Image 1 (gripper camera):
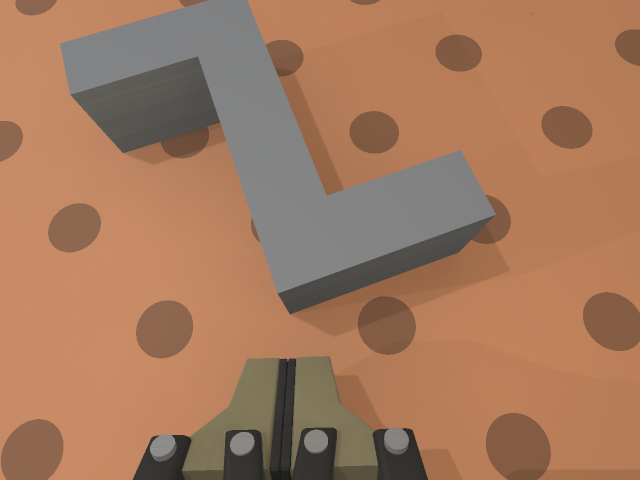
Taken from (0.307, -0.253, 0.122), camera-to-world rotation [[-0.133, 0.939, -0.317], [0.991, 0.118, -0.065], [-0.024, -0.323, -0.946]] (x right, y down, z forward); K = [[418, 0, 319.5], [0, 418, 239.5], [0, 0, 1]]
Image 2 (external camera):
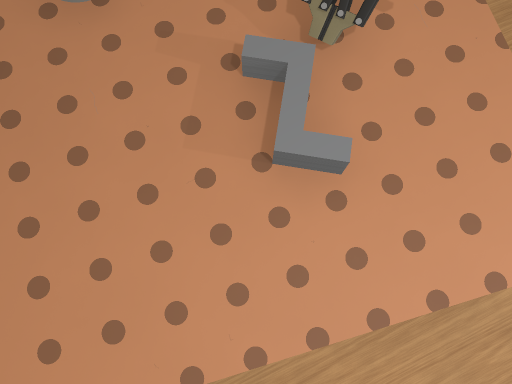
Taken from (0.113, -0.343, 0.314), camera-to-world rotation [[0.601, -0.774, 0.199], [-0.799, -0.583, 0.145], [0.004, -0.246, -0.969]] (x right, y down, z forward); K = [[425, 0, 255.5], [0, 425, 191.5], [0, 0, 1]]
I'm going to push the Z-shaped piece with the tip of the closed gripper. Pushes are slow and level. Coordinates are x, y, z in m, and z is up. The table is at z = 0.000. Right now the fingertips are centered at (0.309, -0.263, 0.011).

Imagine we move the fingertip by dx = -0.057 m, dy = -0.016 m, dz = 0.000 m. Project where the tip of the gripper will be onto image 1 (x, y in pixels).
(267, 175)

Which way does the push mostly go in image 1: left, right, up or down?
up

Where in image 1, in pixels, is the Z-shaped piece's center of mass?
(266, 151)

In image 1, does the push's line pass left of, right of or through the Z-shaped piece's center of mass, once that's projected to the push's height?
Through it

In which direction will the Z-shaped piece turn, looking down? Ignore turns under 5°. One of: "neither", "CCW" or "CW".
neither
